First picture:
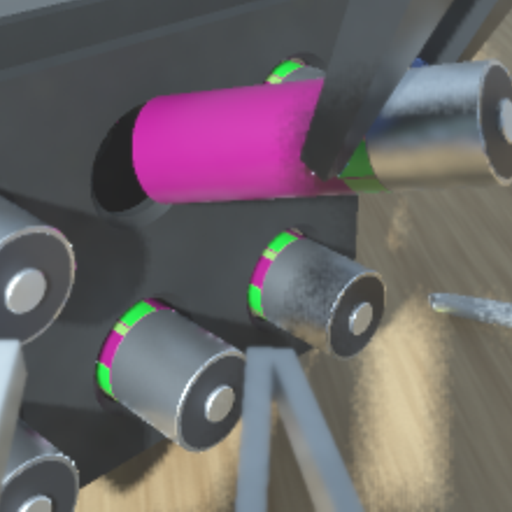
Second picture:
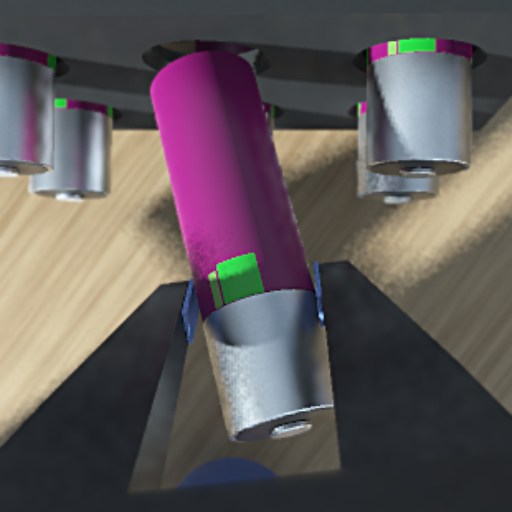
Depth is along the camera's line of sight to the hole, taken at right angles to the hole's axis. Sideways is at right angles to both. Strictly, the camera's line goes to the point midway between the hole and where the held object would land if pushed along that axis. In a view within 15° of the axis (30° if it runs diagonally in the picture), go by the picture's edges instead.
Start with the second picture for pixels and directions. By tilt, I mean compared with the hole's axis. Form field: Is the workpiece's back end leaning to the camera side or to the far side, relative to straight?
The back end leans 20° to the camera side.

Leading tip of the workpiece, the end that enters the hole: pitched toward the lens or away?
Away

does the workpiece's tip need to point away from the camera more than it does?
no

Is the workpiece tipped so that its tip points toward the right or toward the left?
Its tip points toward the left.

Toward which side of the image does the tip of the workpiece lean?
Left

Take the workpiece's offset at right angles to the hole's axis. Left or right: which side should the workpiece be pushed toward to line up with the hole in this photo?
right

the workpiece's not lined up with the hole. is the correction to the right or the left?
to the right

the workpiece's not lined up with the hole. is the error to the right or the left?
to the left

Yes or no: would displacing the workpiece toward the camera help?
No
